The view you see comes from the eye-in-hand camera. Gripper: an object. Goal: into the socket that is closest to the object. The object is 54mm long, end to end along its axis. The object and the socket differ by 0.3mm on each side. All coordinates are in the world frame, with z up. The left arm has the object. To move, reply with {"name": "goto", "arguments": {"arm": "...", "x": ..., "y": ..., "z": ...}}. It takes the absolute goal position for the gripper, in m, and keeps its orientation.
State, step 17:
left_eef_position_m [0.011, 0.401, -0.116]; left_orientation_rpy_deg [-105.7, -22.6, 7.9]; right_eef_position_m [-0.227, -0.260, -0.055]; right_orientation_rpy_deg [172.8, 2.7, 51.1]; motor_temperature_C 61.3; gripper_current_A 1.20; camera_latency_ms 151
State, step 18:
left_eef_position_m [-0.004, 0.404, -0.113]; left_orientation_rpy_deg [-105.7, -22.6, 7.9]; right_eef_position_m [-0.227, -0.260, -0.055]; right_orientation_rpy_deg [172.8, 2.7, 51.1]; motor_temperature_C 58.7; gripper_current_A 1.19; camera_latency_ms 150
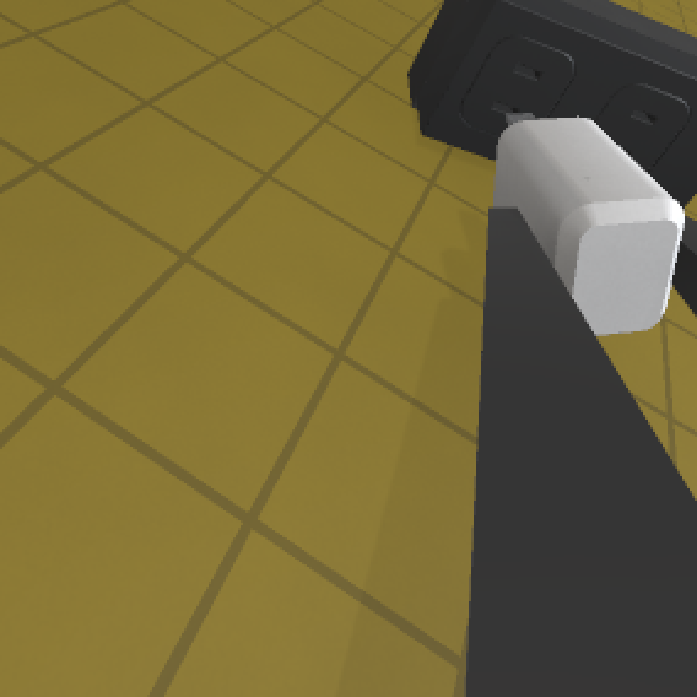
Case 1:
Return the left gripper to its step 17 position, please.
{"name": "goto", "arguments": {"arm": "left", "x": 0.011, "y": 0.401, "z": -0.116}}

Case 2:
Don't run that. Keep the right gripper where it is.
{"name": "goto", "arguments": {"arm": "right", "x": -0.227, "y": -0.260, "z": -0.055}}
